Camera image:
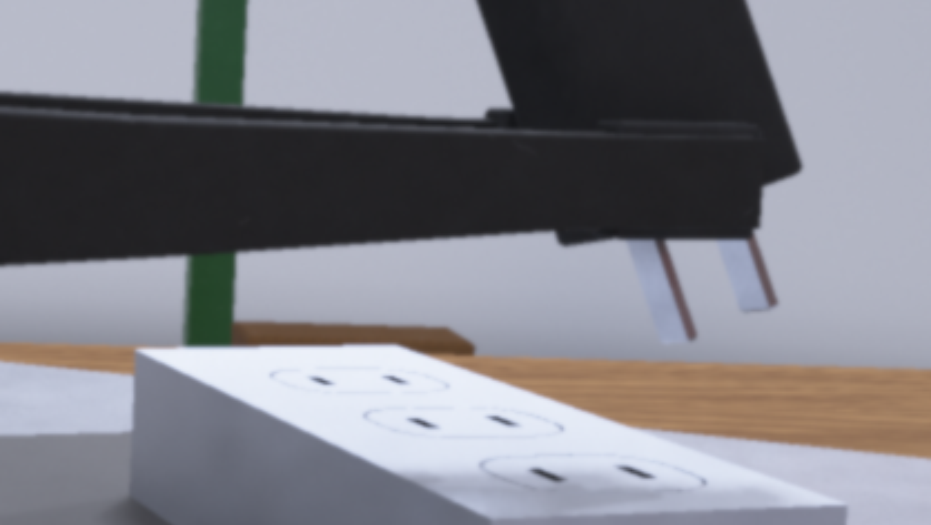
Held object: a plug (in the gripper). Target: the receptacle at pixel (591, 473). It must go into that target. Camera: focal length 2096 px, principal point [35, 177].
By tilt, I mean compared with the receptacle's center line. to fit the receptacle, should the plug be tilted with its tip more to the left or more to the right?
left
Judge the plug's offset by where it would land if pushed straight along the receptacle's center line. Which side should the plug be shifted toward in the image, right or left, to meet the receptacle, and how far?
Left, 14.6 mm
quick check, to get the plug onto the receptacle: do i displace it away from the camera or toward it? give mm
toward the camera, 11.2 mm
